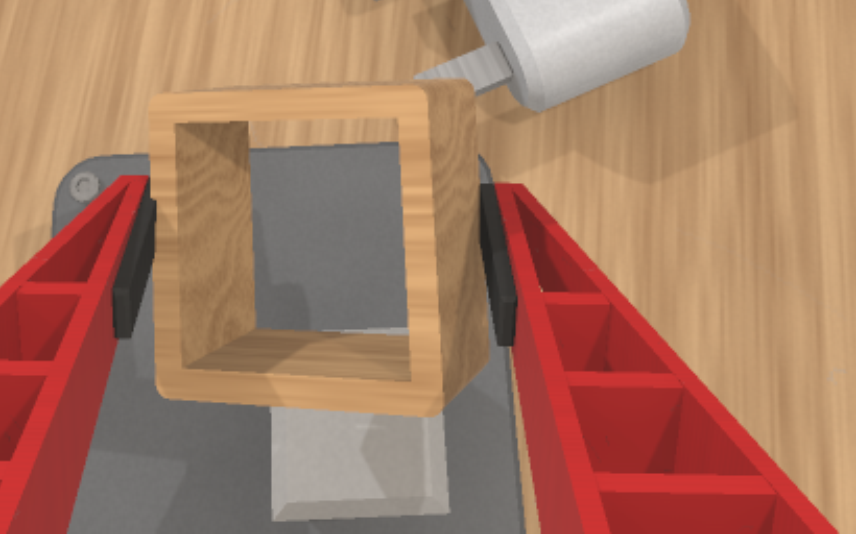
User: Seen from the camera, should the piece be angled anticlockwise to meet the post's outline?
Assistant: Yes
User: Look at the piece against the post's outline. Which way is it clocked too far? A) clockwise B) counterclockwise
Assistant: A
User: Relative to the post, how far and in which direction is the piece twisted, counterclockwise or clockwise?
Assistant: It's twisted 3° clockwise.
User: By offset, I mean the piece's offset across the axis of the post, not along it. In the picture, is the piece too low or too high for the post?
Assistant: It's too high in the picture.
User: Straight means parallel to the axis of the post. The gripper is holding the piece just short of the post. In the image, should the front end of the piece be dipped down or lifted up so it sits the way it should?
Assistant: down
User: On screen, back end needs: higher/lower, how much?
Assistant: Higher, 18°
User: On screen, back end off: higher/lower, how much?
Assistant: Lower, 18°
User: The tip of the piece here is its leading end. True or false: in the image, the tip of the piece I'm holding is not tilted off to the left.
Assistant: True
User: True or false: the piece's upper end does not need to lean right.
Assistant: false
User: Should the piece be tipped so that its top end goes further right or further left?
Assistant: right
